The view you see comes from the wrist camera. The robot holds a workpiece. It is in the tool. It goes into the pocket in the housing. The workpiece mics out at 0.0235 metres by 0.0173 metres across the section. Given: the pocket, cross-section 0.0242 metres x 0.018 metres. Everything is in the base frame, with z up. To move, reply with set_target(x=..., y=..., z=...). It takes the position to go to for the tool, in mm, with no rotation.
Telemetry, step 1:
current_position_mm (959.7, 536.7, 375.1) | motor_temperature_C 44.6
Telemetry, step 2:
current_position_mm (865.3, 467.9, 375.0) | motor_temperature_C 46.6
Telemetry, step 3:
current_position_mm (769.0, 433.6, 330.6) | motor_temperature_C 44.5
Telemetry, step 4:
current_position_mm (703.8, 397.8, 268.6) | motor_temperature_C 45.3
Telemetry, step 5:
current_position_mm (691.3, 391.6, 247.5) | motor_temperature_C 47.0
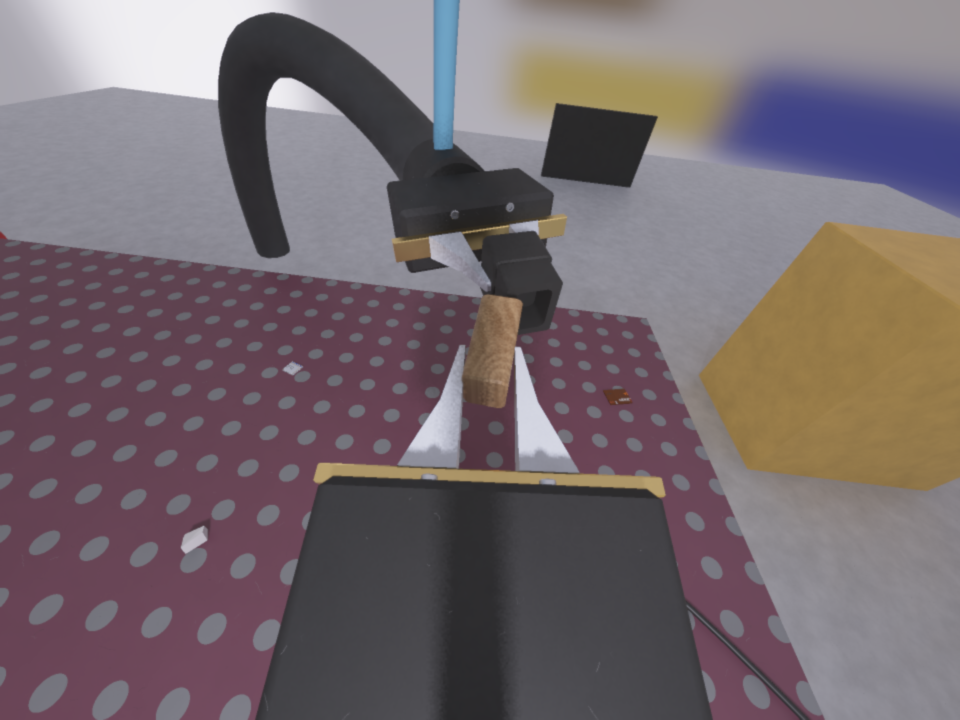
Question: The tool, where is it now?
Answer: (691.3, 391.6, 247.5)

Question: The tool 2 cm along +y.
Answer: set_target(x=691.3, y=411.6, z=247.5)
